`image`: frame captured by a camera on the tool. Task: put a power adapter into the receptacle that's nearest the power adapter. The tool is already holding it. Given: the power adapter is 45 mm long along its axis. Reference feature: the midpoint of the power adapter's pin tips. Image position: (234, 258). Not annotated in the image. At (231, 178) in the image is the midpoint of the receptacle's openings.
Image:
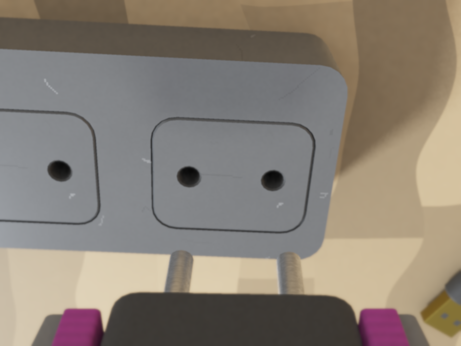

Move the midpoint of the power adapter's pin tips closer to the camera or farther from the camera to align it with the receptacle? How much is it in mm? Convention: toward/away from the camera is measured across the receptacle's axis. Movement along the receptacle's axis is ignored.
0.9 mm farther

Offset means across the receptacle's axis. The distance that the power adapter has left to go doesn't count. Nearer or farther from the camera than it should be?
nearer

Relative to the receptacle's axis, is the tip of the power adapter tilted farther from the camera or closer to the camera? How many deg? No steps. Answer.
1 degree closer

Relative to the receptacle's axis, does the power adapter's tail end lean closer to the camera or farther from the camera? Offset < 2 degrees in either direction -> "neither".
neither

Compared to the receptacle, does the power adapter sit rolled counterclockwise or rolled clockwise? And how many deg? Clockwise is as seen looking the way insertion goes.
3 degrees counterclockwise

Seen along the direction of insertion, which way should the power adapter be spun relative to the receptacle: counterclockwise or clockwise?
It should be spun clockwise.

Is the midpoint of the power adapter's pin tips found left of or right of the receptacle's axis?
right

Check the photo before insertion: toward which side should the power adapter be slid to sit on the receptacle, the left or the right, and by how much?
The left, 0.6 mm
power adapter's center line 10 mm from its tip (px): (233, 297)
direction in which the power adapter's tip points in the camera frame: [0.02, -0.50, 0.87]
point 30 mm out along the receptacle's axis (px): (231, 262)
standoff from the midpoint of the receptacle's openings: 30.2 mm
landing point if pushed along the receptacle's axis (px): (233, 175)
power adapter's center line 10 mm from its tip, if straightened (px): (235, 297)
